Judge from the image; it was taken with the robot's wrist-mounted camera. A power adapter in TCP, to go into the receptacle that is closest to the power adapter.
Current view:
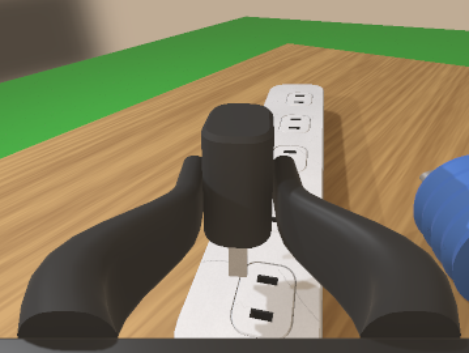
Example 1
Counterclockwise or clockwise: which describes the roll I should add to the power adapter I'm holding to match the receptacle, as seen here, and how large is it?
Clockwise, 10°.
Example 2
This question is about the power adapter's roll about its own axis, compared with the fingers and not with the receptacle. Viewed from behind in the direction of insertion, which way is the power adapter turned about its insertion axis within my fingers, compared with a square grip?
Clockwise
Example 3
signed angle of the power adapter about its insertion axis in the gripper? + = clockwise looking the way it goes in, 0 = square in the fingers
+5°
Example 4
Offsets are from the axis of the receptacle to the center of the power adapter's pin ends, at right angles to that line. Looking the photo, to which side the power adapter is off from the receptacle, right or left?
Left
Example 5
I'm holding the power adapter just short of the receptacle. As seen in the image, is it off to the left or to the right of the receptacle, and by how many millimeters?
To the left, 7.4 mm
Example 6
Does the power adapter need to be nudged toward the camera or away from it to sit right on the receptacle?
Toward it
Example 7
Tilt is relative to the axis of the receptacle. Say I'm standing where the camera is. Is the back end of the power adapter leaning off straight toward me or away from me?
Away
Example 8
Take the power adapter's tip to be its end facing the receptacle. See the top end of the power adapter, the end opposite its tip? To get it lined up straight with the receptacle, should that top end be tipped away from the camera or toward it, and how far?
Toward the camera, 6 degrees.
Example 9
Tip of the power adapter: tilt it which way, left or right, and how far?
6° to the right
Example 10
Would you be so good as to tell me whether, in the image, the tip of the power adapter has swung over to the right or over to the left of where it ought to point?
It has swung 6° over to the left.
